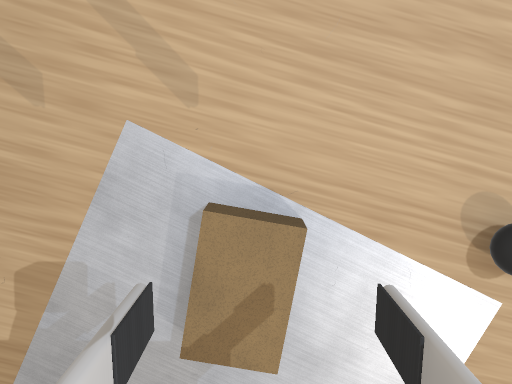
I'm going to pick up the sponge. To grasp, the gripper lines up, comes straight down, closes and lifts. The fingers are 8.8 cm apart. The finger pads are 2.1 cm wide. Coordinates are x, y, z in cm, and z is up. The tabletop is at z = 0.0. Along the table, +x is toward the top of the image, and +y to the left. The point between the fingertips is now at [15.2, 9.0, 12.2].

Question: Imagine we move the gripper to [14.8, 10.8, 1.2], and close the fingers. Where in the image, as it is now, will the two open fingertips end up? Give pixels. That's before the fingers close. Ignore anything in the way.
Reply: [171, 238] and [298, 238]

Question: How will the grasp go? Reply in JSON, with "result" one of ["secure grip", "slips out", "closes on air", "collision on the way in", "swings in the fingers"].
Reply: {"result": "collision on the way in"}
